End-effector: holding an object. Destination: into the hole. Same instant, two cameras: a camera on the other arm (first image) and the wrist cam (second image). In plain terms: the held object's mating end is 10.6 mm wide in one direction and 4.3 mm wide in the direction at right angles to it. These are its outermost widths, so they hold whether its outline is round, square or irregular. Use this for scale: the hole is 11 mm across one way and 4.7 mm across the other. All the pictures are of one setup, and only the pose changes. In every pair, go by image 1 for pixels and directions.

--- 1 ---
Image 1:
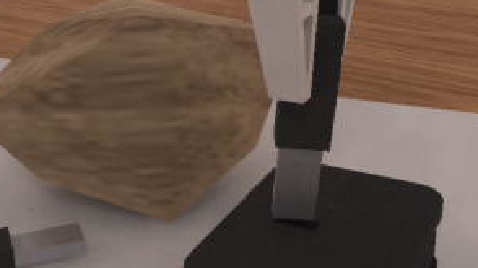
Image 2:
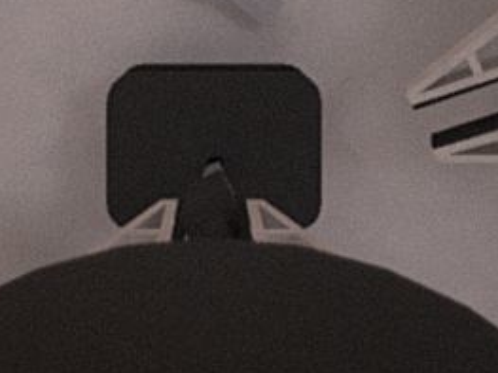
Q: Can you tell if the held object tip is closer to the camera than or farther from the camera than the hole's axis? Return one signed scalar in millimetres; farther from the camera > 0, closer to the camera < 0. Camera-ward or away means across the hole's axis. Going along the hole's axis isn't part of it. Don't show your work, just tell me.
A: -1.1
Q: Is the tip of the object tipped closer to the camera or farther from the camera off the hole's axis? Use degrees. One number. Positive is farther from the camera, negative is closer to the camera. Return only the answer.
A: -2
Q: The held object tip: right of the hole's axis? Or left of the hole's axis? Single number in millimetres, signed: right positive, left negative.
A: -1.3
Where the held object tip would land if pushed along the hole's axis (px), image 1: x=292, y=223

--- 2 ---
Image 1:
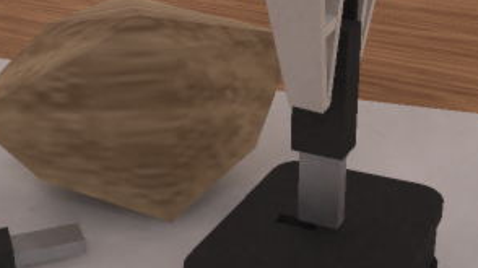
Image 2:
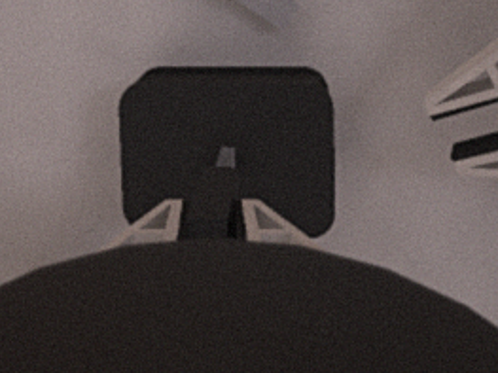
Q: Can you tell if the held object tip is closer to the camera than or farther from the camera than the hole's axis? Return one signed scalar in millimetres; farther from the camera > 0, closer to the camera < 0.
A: -3.5
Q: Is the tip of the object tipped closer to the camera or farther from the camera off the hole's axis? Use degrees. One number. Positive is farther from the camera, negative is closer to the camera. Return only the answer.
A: 0
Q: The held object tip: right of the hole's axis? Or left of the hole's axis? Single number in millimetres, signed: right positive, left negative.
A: 5.9
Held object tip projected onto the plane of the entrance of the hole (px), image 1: x=320, y=229

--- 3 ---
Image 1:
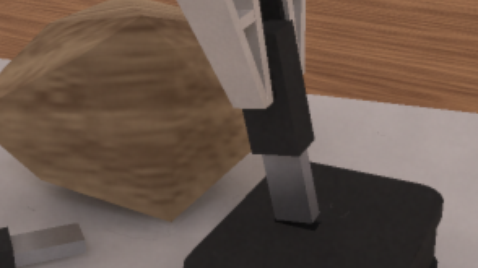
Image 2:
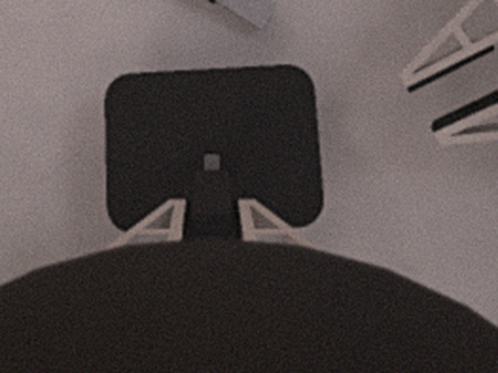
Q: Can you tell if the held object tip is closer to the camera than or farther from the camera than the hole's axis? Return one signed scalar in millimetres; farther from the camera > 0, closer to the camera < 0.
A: 0.1
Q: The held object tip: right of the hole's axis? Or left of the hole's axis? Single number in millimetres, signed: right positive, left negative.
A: 0.0
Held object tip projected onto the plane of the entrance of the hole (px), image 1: x=297, y=221

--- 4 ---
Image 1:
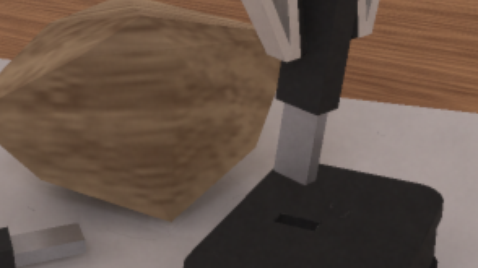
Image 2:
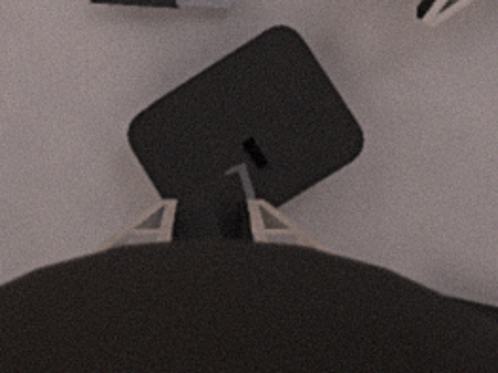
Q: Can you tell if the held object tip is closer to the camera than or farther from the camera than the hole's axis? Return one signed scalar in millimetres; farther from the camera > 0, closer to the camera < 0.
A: 6.8
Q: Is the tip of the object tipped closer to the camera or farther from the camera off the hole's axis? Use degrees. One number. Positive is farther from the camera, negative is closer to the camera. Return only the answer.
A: -2
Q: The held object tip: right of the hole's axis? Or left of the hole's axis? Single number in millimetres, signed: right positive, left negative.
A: -1.0
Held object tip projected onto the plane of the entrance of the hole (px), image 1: x=293, y=208
